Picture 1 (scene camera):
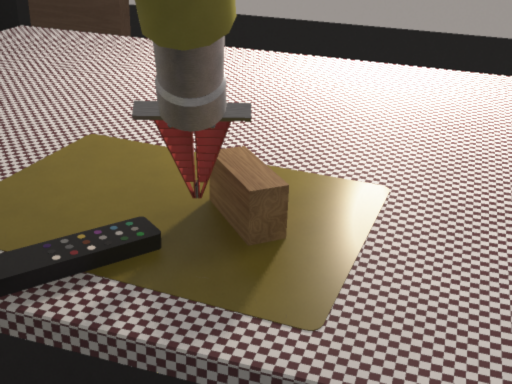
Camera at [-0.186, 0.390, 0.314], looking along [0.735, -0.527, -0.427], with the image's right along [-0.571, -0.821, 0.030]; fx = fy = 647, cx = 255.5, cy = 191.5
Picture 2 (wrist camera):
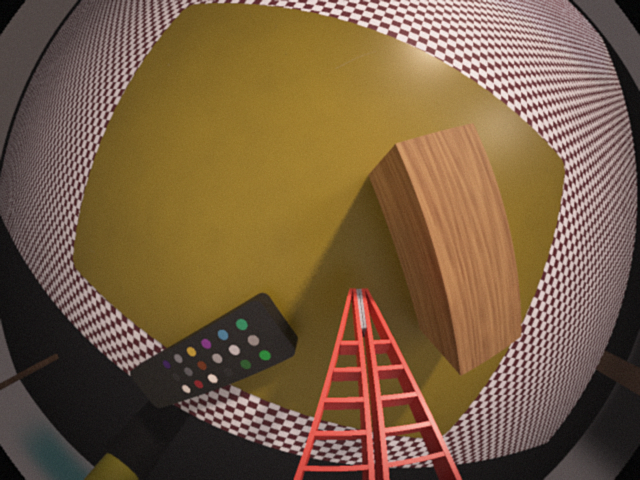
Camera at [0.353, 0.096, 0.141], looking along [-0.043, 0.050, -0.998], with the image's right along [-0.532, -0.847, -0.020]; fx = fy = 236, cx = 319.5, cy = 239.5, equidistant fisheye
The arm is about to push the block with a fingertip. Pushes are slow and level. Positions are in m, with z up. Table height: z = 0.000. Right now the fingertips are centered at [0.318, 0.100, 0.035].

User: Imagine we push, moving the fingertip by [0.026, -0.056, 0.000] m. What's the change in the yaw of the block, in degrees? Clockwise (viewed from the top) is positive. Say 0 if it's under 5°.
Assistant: 22

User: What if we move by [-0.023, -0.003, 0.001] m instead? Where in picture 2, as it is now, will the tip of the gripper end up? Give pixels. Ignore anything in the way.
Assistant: [386, 327]

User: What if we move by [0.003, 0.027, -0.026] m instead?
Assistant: [308, 300]

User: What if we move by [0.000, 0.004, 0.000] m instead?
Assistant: [350, 297]
